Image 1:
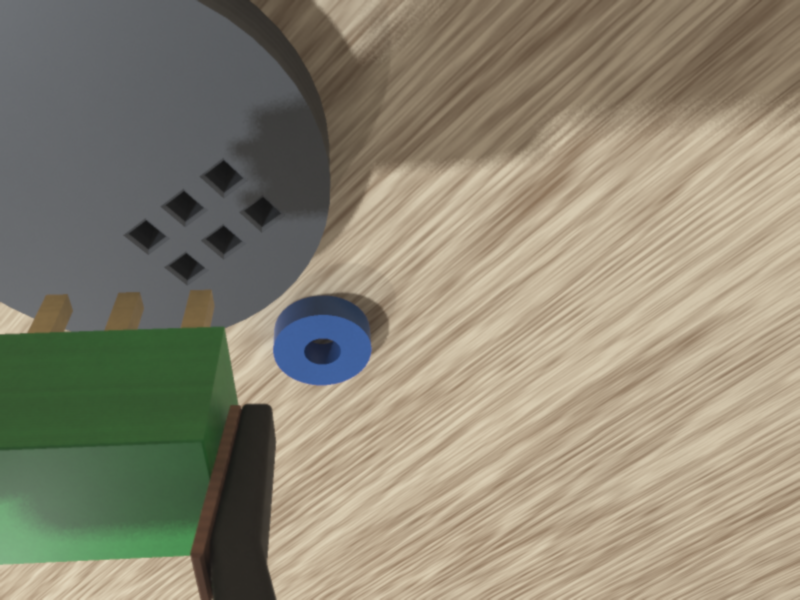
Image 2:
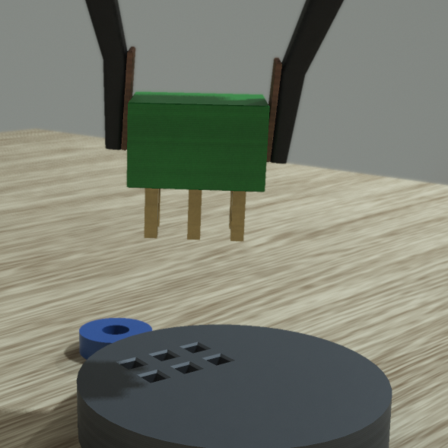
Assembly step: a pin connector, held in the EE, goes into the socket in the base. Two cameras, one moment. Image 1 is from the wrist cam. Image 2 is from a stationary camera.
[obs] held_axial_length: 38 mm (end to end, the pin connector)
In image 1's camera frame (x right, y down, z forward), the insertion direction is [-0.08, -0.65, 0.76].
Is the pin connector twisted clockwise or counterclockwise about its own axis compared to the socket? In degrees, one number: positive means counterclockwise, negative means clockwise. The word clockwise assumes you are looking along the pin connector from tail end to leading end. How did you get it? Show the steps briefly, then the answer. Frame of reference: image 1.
Across its leading end, its midline runs from [58, 330] to [218, 324]
Matched to the socket, that would run from [86, 364] to [194, 287]
So it's rolled about 37° clockwise
=> -37

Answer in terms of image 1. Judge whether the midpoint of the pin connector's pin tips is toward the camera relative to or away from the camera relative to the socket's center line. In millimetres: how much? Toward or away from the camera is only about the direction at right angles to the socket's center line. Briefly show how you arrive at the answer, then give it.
Image 1: leading end at [138, 327], socket at [204, 225]
Image 2: leading end at [193, 232], socket at [175, 361]
Let g be the gap along the axis, d the offset away from image 1's camera, and s the offset to the right in image 1
s ≈ -8.1 mm
In image 1 it looks 19.7 mm out along the axis: 0.58 g + 0.81 d + 0.03 s = 19.7
In image 2 it looks 36.6 mm out along the axis: 0.93 g + 0.35 d + 0.13 s = 36.6
Solving: g = 42.7 mm, d = -6.0 mm
=> toward, 6.0 mm

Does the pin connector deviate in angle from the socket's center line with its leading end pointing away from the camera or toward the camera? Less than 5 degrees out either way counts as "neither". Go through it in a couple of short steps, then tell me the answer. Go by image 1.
If it were straight, the pin connector would be seen about 44° from end-on
It's seen about 42° from end-on
Its tail end leans 44 - 42 = 2° toward the camera, so its leading end points away from the camera
=> neither

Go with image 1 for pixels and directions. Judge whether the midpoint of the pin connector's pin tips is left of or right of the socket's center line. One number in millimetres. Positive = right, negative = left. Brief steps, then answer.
Leading end at [138, 327], socket at [204, 225]
Gap along the axis ≈ 43.1 mm
Pushed straight in, it lands at [172, 193]
Its miss has a component of 38.1 px left
Scale that way ≈ 4.71 px/mm
Offset = 38.1 / 4.71 = 8.1 mm
=> -8.1

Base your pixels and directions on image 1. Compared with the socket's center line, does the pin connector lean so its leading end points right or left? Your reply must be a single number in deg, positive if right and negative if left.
2

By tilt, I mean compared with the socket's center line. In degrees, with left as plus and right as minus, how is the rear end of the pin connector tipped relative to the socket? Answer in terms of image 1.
+2°

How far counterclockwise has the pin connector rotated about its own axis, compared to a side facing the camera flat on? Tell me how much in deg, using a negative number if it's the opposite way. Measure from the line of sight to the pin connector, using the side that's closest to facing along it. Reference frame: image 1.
24
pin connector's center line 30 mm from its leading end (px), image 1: [95, 460]
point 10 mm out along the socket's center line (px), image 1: [199, 252]
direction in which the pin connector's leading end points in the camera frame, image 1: [-0.06, -0.62, 0.79]
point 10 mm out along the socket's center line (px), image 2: [175, 330]
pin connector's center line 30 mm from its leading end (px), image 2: [197, 128]
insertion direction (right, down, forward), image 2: [0.01, 0.98, 0.22]
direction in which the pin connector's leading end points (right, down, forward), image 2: [-0.01, 0.96, 0.26]
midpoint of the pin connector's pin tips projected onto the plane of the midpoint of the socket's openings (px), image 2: [193, 372]

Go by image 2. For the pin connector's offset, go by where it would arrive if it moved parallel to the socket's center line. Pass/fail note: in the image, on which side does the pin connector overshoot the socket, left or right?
Right

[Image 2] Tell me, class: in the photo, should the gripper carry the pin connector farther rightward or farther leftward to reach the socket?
It should carry it farther leftward.

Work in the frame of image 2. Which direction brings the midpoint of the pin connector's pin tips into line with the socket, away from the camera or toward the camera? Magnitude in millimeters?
away, 8.9 mm

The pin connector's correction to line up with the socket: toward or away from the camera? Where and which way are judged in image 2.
Away
